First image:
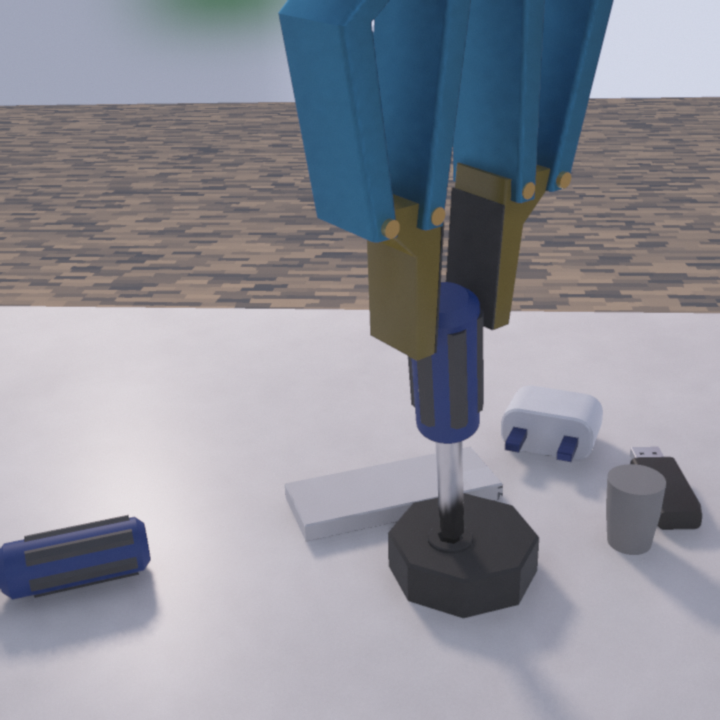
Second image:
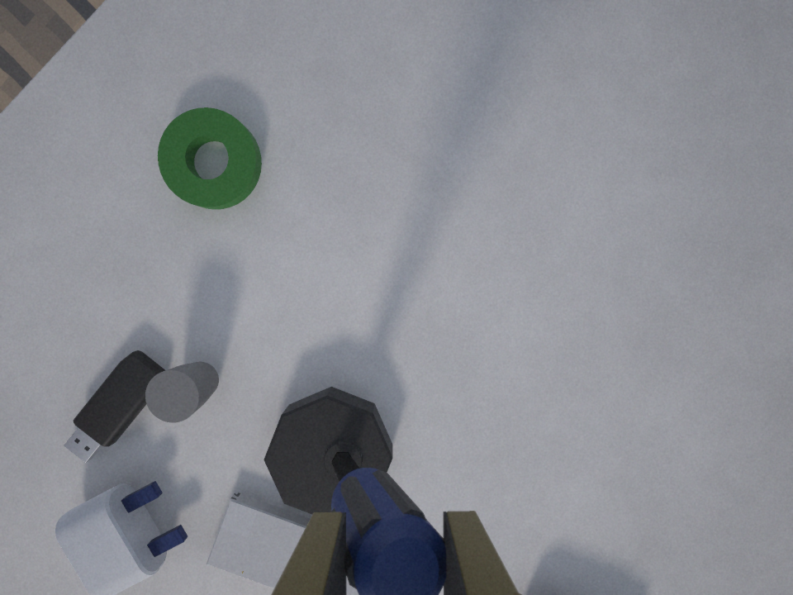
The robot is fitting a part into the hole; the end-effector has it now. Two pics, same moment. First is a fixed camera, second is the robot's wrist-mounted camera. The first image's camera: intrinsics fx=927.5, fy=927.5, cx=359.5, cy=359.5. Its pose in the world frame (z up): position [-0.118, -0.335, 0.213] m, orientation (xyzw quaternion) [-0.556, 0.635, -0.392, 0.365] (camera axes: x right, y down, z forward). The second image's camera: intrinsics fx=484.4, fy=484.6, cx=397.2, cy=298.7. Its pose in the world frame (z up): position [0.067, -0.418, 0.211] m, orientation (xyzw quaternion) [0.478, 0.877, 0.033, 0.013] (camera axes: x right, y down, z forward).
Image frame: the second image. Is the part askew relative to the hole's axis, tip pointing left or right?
Left
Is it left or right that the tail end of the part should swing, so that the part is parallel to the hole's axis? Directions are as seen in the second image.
Left
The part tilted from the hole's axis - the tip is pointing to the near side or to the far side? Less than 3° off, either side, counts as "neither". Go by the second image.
Far side
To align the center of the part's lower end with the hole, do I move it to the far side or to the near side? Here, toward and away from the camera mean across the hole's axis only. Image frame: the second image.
Far side
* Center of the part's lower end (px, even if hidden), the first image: (452, 531)
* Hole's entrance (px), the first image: (450, 536)
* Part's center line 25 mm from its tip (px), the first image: (450, 484)
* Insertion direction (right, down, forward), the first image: [0.03, 0.90, 0.43]
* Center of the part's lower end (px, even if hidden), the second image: (342, 462)
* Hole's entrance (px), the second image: (342, 461)
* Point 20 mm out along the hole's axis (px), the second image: (337, 483)
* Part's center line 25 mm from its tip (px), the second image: (350, 477)
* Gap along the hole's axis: 2.5 mm
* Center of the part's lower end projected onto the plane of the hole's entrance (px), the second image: (342, 459)
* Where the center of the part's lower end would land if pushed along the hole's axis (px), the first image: (452, 537)
